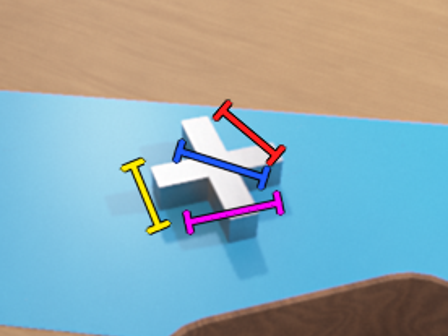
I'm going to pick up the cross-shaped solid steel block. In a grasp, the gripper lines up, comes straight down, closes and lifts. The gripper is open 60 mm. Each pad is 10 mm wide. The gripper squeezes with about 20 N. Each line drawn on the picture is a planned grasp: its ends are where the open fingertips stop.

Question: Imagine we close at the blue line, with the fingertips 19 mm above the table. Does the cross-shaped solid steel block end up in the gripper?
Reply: Yes.
